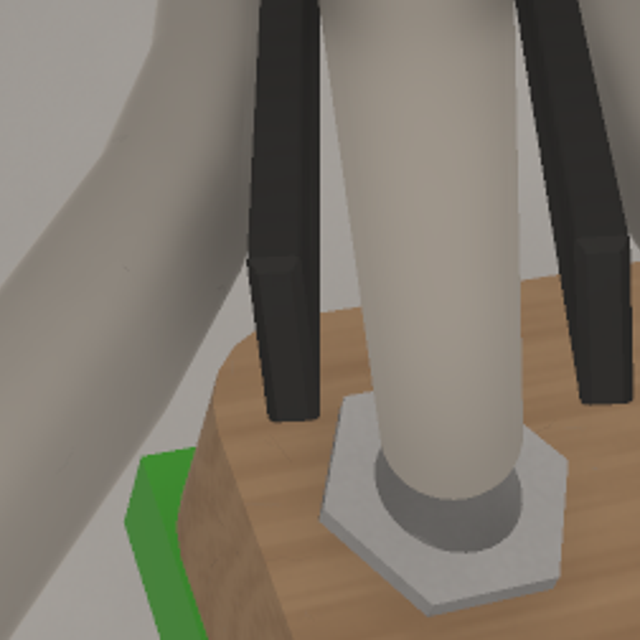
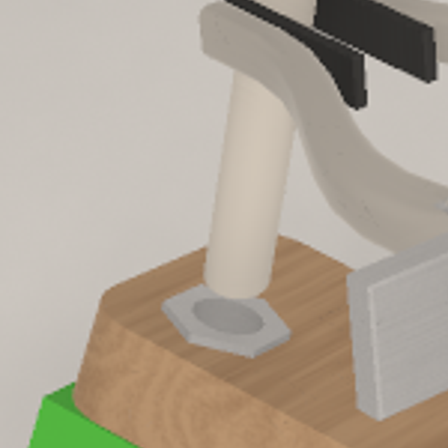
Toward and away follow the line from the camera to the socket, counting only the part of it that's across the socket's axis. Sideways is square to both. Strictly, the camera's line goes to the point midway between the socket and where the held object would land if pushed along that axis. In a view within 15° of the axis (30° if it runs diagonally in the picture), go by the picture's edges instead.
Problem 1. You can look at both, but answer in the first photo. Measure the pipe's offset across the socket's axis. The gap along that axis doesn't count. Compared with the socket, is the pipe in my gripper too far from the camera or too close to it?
It's too close to the camera.
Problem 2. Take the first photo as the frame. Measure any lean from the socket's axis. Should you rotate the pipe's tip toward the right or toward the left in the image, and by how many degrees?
Toward the left, 12°
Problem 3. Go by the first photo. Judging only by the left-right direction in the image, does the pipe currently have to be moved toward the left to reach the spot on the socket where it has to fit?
No
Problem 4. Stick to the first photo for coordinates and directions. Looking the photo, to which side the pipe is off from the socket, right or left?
Left
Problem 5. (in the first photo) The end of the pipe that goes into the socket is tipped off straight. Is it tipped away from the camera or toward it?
away
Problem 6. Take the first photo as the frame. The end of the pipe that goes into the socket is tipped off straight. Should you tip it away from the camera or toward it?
toward
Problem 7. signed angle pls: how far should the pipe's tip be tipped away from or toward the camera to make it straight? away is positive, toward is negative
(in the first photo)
-16°
